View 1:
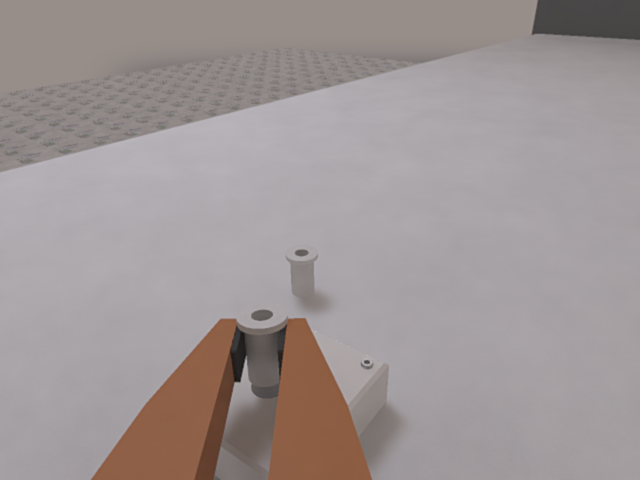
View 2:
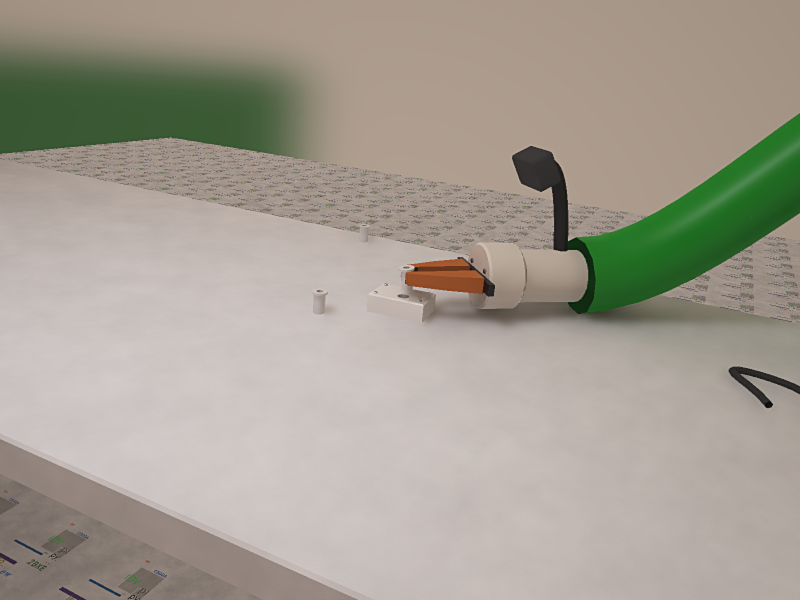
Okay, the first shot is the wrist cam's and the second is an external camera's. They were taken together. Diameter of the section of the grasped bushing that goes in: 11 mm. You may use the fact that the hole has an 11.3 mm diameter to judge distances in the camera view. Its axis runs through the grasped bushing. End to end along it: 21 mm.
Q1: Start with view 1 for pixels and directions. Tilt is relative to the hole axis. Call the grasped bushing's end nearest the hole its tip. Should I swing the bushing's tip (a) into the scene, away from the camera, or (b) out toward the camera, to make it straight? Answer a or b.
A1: a
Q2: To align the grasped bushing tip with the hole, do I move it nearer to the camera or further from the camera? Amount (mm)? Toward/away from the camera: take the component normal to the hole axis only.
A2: Further, 3 mm
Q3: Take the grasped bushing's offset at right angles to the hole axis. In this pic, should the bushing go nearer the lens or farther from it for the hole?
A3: Farther
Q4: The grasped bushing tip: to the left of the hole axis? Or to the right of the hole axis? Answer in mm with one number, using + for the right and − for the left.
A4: 0
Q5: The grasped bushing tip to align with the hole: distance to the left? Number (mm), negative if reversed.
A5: 0
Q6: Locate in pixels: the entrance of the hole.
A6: [268, 385]
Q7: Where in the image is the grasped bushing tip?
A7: [266, 375]
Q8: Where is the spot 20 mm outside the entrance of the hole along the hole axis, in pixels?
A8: [264, 336]
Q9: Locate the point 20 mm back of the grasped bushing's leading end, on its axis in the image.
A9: [262, 318]
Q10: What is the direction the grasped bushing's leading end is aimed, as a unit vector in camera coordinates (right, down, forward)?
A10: [0.02, 0.93, 0.36]
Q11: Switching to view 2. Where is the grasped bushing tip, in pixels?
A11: [407, 288]
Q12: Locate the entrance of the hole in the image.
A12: [403, 296]
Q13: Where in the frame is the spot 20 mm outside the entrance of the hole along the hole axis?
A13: [405, 276]
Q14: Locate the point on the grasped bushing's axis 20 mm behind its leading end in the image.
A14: [406, 268]
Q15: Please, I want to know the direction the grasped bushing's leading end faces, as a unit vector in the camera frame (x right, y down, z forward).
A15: [0.05, 0.93, 0.37]
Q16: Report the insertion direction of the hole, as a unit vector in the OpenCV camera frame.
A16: [-0.08, 0.94, 0.34]
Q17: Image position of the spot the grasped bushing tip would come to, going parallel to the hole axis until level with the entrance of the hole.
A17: [406, 296]
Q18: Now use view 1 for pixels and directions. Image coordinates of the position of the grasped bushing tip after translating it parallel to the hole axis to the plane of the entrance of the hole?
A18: [268, 393]
